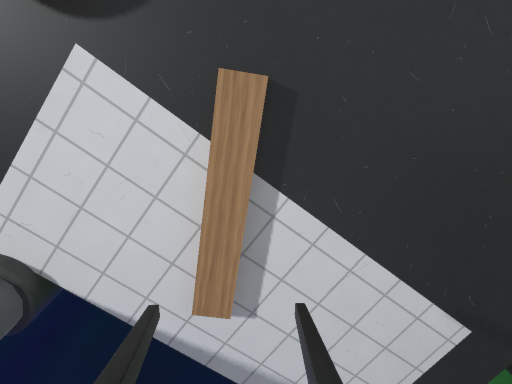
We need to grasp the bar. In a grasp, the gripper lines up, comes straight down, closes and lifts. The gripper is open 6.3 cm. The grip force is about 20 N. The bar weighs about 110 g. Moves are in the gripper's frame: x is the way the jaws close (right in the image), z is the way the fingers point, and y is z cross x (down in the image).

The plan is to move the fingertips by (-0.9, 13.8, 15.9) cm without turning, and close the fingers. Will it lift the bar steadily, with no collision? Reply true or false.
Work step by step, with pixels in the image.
Open fingertips: (203, 317) and (259, 316)
Their height above the table: 0.6 cm
Way in: clear.
Between the pads: nothing. They close 0.4 cm to the side of it.
Answer: false

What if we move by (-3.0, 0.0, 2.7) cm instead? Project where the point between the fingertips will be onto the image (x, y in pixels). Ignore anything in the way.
(175, 277)

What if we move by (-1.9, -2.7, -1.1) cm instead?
(176, 271)
